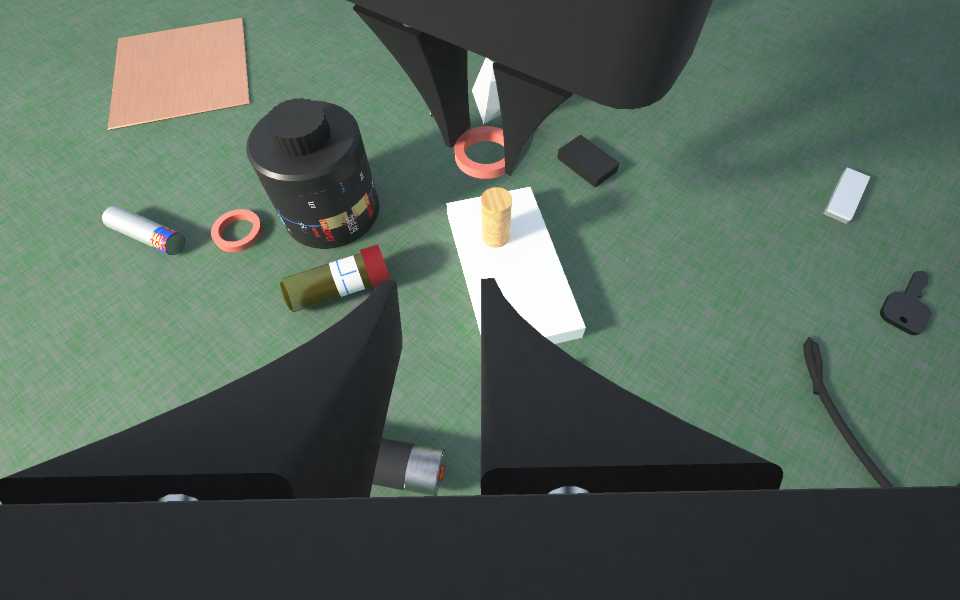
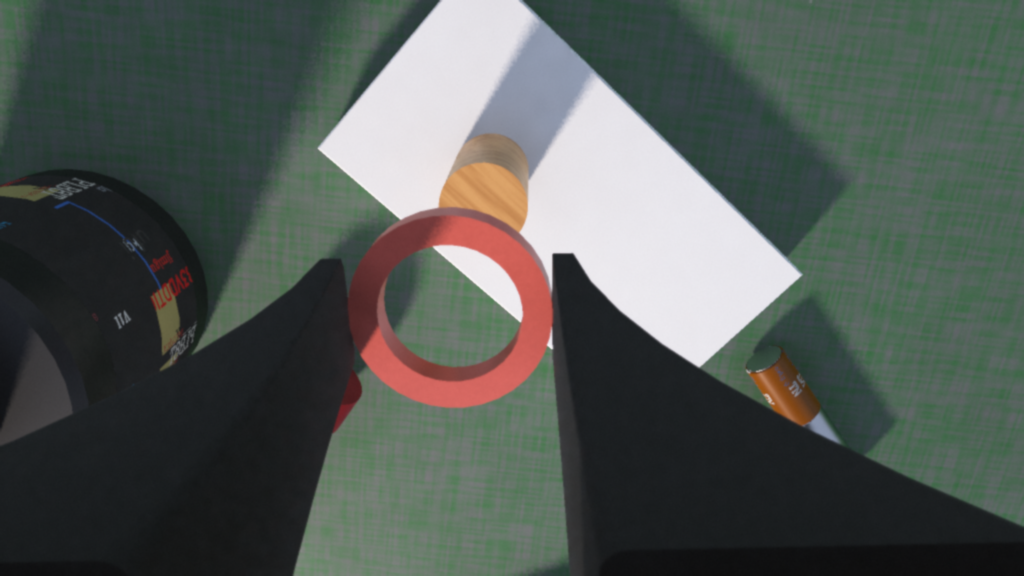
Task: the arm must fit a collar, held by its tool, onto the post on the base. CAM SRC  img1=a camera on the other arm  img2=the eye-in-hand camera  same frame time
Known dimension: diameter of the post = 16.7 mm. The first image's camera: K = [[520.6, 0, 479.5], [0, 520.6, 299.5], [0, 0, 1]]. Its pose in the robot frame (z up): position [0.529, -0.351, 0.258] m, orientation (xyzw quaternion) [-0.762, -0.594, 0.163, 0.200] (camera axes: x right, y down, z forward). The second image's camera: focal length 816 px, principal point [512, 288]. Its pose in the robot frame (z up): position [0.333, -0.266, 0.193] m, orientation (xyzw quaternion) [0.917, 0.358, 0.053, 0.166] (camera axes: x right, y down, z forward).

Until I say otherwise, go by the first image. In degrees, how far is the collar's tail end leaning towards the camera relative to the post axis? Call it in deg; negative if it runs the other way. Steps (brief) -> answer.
Leading end at [486, 156]
10 mm back along its center line: [486, 139]
If it were straight, that would be at [486, 140]
The difference has a component of 0.4 px away from the camera
At about 1.57 px/mm, that's 0.4 / 1.57 = 0.3 mm
Its tail end leans asin(0.3 / 10) = 2° that way, so its leading end points towards the camera
So: -2
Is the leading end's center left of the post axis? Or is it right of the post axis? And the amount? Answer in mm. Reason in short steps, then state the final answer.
Leading end at [486, 156], post at [496, 199]
Gap along the axis ≈ 34.3 mm
Pushed straight on, it lands at [486, 204]
Its miss has a component of 10.0 px left
Scale that way ≈ 1.89 px/mm
Offset = 10.0 / 1.89 = 5.3 mm
So: 5.3 mm left
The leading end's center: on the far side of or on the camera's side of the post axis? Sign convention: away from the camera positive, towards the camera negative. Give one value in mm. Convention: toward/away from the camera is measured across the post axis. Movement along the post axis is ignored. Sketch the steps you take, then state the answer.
The first image: leading end at [486, 156], post at [496, 199]
The second image: leading end at [453, 302], post at [483, 207]
Let g be the gap along the axis, d the offset away from the first image's camera, and s the offset to the right in the first image
s ≈ -5.3 mm
In the first image it looks 19.7 mm out along the axis: 0.65 g + 0.76 d + 0.01 s = 19.7
In the second image it looks 14.8 mm out along the axis: 0.26 g - 0.68 d - 0.69 s = 14.8
Solving: g = 34.2 mm, d = -3.3 mm
So: -3.3
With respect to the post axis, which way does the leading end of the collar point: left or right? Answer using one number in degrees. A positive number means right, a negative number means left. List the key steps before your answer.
Leading end at [486, 156]
10 mm back along its center line: [486, 139]
If it were straight, that would be at [486, 140]
The difference has a component of 0.2 px left
At about 2.2 px/mm, that's 0.2 / 2.2 = 0.1 mm
Its tail end leans asin(0.1 / 10) = 1° that way, so its leading end points right
So: +1
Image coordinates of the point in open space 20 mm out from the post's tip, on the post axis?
[497, 172]
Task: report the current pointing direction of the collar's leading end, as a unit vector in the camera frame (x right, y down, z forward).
[0.02, 0.52, 0.85]
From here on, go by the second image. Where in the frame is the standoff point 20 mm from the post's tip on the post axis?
[476, 237]
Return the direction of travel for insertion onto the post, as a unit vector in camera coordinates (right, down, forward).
[0.02, -0.34, 0.94]
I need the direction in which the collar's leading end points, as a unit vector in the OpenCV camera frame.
[0.04, -0.33, 0.94]
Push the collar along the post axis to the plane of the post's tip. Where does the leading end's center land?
[470, 237]
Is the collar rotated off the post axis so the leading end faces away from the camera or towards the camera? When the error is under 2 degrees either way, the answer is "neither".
neither
